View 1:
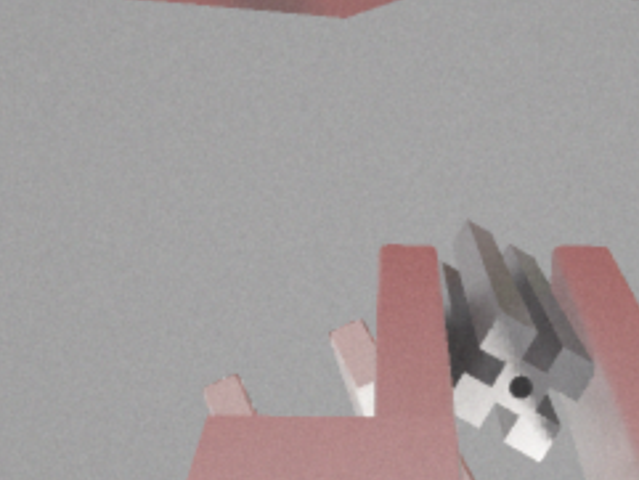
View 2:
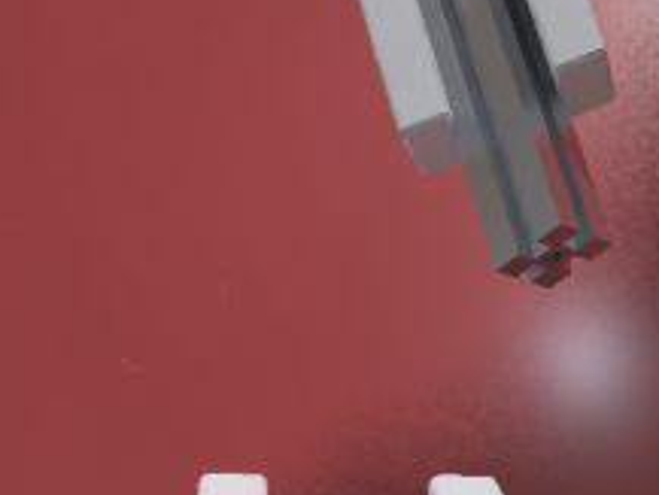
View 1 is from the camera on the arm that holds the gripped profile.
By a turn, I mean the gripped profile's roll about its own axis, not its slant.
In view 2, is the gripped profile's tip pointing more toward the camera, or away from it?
toward
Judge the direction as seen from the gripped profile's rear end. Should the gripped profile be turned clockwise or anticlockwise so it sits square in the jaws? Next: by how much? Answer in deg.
anticlockwise, 29°
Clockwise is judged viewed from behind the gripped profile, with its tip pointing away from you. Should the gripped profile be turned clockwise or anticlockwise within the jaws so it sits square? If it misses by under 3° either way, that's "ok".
anticlockwise
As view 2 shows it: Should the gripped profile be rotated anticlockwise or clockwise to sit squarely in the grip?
clockwise
